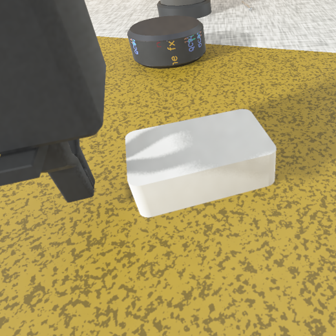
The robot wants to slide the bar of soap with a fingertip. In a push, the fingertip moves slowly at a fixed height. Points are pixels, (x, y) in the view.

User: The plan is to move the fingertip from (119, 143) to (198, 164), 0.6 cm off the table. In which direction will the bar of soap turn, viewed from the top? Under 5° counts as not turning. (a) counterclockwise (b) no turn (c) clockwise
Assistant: a
